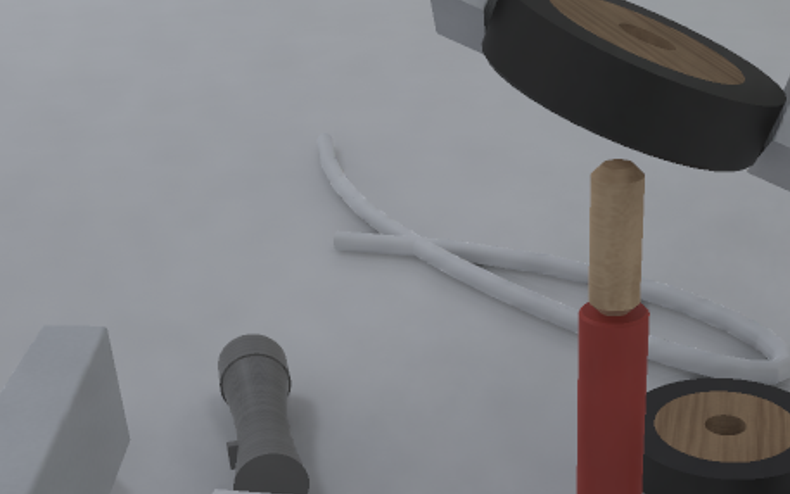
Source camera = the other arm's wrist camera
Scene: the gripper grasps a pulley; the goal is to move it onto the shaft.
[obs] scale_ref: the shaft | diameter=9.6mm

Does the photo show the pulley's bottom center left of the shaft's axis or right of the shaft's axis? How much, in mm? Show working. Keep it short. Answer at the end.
Bottom at (619, 103), shaft at (618, 164)
Gap along the axis ≈ 11.5 mm
Pushed straight on, it lands at (617, 170)
Its miss has a component of 0.6 px left
Scale that way ≈ 5.78 px/mm
Offset = 0.6 / 5.78 = 0.1 mm
Final answer: left, 0.1 mm
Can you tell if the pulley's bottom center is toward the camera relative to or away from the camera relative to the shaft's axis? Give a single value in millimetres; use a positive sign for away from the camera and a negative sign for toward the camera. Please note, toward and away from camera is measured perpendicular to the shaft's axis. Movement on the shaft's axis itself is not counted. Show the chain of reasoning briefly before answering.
Bottom at (619, 103), shaft at (618, 164)
Gap along the axis ≈ 11.5 mm
Pushed straight on, it lands at (617, 170)
Its miss has a component of 6.2 px toward the camera
Scale that way ≈ 1.83 px/mm
Offset = 6.2 / 1.83 = 3.4 mm
Final answer: -3.4
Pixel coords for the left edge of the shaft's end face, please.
(602, 163)
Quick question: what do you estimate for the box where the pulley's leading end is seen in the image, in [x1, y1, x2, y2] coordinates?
[480, 38, 753, 174]
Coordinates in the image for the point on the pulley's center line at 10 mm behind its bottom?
(643, 46)
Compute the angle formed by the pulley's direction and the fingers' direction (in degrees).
30°
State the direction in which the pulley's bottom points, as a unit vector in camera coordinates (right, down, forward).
[-0.35, 0.79, 0.50]
